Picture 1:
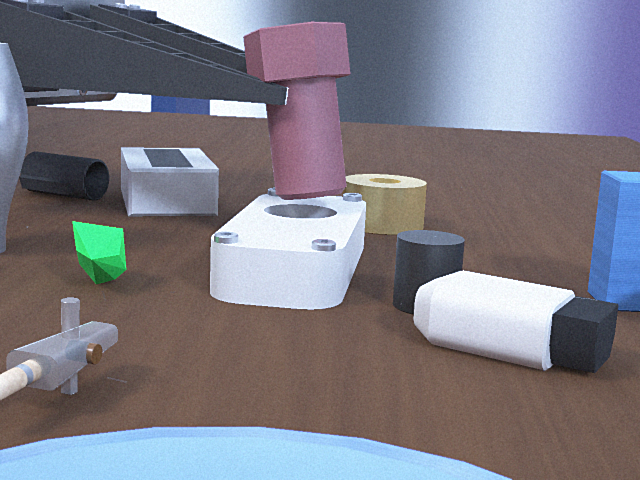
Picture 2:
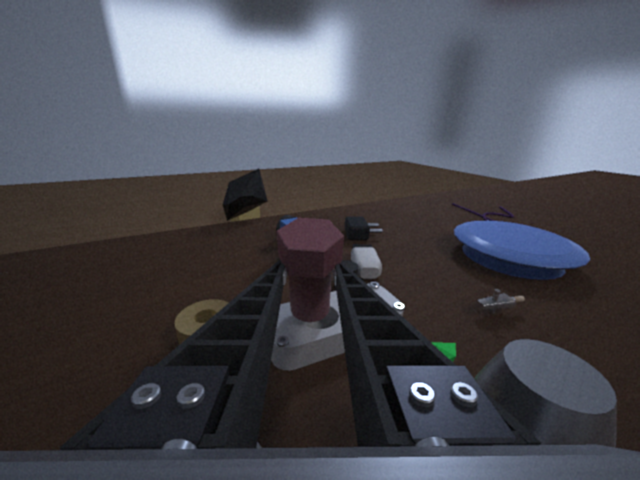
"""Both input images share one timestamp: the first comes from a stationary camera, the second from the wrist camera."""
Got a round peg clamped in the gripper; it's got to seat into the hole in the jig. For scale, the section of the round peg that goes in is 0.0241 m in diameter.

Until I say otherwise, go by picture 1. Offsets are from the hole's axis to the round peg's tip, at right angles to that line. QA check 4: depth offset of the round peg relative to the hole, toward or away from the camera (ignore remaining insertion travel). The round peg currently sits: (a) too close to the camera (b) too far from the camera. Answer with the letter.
b
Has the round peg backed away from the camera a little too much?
Yes
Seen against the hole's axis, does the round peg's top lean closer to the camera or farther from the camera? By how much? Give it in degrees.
6° farther
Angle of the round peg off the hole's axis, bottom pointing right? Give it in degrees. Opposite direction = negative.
9
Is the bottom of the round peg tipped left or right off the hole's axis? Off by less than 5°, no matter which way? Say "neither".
Right
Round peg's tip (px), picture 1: (311, 195)
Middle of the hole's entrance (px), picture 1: (300, 211)
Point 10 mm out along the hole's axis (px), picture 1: (301, 181)
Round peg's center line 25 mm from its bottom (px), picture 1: (303, 121)
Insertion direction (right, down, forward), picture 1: [-0.05, 0.97, 0.22]
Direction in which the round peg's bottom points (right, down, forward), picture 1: [0.11, 0.99, 0.12]
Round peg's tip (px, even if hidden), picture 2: (310, 308)
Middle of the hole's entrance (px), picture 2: (319, 315)
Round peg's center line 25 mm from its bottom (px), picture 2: (310, 278)
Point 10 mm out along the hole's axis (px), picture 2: (319, 302)
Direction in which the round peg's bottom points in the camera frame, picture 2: [-0.02, 0.83, 0.56]
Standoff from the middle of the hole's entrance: 4.5 mm
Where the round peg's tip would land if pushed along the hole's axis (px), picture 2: (310, 314)
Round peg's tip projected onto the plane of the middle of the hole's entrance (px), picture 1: (311, 209)
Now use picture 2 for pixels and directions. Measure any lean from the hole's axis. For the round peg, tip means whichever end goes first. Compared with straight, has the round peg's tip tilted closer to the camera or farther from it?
Farther from the camera.
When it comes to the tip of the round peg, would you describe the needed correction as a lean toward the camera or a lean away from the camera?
Toward
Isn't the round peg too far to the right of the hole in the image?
No
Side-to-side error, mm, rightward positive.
-5.6 mm
